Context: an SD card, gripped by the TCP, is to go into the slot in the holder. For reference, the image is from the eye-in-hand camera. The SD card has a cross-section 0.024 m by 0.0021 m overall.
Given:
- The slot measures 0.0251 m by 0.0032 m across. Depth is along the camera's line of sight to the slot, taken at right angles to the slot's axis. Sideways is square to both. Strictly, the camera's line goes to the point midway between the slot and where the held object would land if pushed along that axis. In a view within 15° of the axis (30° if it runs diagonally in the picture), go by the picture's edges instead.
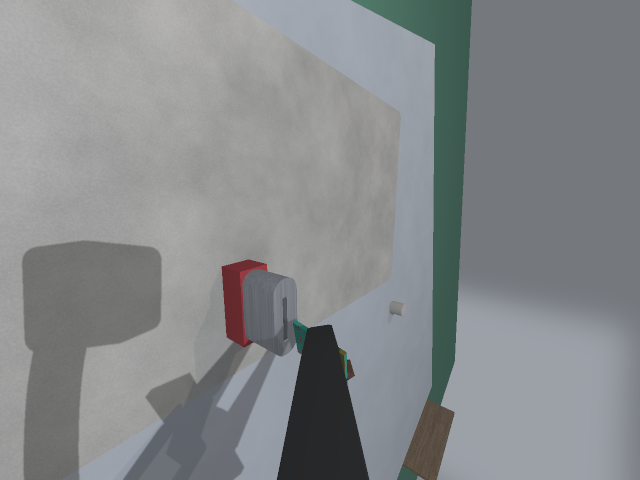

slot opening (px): (285, 319)
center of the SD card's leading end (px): (296, 336)
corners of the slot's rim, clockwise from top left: (282, 298), (287, 296), (288, 338), (284, 341)
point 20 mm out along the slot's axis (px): (314, 331)
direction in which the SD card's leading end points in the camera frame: [-0.76, -0.27, 0.59]
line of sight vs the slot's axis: 51 degrees
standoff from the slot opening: 8.2 mm
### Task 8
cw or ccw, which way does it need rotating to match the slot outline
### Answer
cw
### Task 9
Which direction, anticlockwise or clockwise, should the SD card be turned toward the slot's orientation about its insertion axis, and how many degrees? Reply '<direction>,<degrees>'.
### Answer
clockwise,18
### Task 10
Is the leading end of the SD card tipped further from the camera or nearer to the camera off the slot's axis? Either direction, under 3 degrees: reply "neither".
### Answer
nearer
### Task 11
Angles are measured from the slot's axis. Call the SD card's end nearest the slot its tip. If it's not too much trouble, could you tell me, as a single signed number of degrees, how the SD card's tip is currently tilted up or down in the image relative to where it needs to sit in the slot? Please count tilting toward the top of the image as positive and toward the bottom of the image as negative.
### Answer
+8°
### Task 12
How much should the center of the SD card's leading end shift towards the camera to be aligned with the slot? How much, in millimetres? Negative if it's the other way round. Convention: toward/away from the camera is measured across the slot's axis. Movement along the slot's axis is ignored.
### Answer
4.1
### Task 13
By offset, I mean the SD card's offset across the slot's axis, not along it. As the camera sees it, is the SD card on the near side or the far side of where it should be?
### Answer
the far side
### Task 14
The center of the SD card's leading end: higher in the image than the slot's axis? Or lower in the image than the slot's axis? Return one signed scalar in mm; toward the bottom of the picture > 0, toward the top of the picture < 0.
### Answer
5.9
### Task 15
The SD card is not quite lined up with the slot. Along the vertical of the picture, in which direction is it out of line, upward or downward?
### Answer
Downward
